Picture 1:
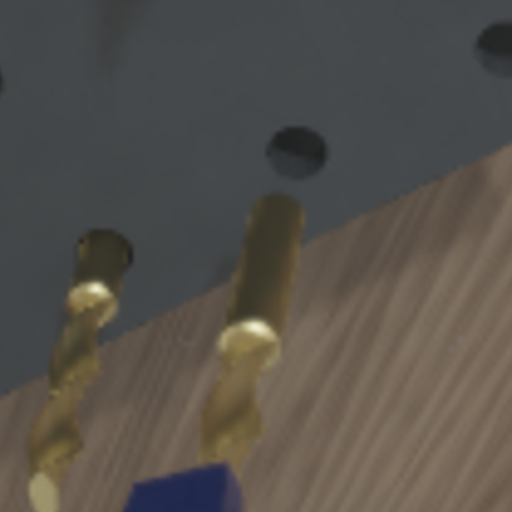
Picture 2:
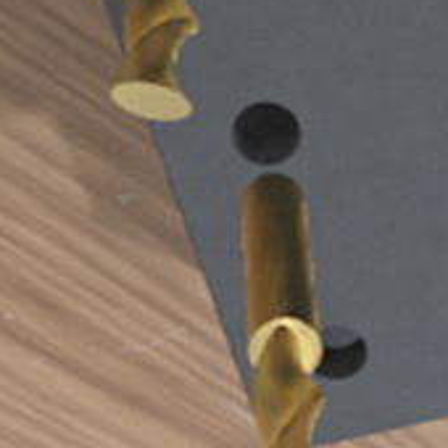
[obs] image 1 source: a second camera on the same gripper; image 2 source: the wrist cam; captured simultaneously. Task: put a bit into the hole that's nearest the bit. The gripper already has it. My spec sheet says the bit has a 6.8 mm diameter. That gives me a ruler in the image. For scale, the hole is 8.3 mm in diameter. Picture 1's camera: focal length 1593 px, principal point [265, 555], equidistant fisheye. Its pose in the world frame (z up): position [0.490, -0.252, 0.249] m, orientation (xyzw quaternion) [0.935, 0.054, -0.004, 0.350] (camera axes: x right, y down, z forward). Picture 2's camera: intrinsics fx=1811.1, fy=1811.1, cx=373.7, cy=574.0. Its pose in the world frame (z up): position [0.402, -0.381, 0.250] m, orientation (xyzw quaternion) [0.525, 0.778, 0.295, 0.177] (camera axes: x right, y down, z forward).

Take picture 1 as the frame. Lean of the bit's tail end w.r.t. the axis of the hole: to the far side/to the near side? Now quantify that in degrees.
Near side, 1°
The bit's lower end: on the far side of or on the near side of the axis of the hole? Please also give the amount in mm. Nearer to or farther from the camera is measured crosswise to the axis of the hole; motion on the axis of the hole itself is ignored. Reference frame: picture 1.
Near side, 0.4 mm
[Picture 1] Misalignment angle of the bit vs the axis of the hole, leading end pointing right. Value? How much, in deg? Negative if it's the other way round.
3
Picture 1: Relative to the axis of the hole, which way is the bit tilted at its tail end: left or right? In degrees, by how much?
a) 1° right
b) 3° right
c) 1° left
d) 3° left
d
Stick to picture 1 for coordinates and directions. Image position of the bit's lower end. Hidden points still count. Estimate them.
[278, 214]
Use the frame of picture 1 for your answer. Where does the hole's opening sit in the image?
[297, 153]
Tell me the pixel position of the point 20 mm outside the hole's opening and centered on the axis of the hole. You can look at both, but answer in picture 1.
[292, 222]
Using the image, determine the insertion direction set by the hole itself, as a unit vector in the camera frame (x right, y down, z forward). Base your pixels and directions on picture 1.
[0.04, -0.65, 0.75]
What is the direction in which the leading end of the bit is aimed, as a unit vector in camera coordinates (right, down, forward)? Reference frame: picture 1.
[0.10, -0.63, 0.77]
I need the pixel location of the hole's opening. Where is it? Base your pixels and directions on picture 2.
[266, 134]
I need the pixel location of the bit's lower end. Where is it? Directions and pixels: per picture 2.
[273, 198]
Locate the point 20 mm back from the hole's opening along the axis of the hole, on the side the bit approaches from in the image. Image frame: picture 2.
[264, 217]
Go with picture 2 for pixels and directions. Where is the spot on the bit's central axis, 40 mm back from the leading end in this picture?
[288, 391]
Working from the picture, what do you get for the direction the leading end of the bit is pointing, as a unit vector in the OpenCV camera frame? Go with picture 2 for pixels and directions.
[-0.08, -0.61, 0.79]
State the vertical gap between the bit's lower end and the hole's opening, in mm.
18.8 mm
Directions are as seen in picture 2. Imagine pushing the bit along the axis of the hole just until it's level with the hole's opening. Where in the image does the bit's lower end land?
[274, 121]
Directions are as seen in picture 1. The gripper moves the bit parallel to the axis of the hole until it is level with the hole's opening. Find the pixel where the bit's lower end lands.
[283, 149]
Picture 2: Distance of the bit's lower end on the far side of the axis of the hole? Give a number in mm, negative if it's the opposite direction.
-1.7
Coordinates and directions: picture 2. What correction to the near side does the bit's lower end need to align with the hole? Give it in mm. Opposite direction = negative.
-1.7
